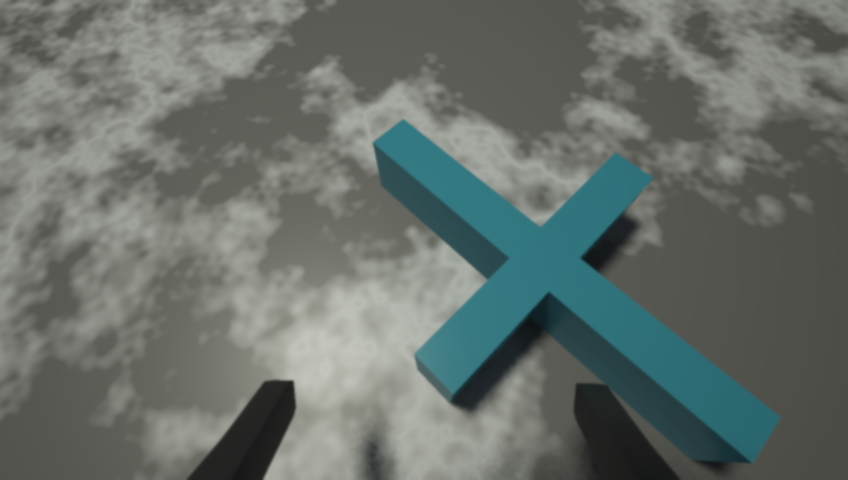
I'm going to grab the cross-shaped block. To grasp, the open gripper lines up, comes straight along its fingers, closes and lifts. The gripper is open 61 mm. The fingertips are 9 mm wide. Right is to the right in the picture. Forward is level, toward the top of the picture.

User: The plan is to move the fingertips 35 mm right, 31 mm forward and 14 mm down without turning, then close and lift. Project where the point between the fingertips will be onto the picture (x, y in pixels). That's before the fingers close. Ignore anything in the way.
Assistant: (558, 282)

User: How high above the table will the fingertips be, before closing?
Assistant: 36 mm

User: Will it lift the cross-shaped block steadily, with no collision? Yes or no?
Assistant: No

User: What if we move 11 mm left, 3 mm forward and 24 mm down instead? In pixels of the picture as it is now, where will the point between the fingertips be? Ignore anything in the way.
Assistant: (392, 395)

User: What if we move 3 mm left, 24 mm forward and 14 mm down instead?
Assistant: (420, 307)

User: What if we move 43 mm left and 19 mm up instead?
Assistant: (194, 385)

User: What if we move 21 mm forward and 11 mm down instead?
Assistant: (432, 313)

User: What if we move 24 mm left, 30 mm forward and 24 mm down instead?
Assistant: (351, 299)

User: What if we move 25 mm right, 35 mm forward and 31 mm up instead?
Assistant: (564, 183)

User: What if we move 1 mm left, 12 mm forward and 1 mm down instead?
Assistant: (427, 343)
